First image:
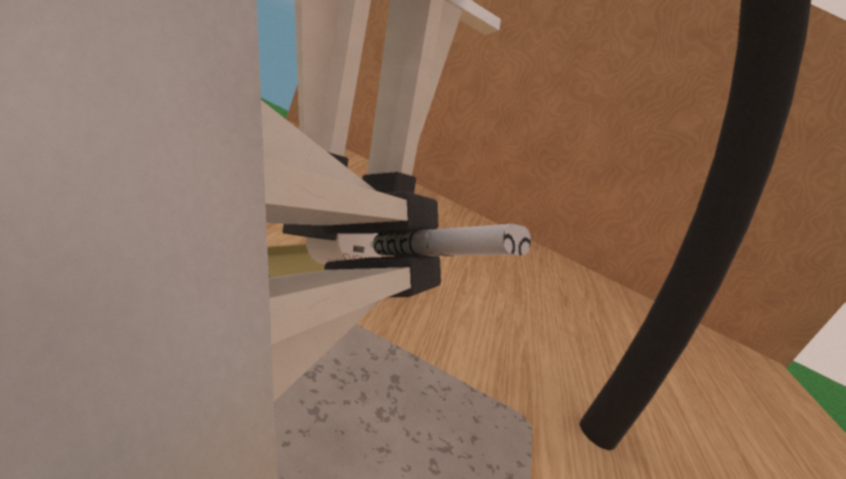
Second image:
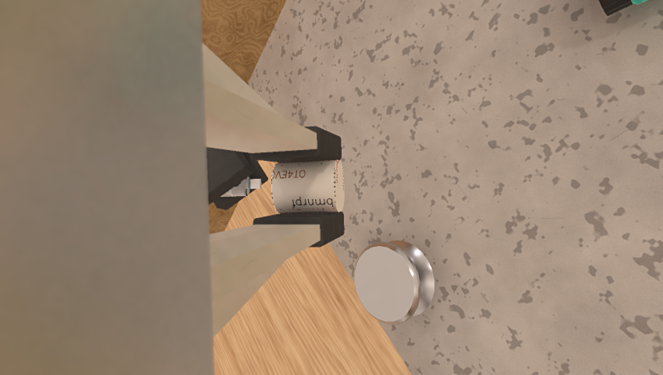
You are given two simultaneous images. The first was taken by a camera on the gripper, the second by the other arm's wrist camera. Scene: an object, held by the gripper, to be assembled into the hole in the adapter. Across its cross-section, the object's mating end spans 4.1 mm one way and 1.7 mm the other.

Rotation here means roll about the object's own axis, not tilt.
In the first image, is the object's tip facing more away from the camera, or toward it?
Away
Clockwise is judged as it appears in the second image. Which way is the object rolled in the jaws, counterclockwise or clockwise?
Counterclockwise
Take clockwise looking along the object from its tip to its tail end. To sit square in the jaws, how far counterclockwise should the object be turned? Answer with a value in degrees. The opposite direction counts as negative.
-8.7
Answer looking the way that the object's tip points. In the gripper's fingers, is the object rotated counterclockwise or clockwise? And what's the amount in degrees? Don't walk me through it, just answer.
Clockwise, 8.7 degrees
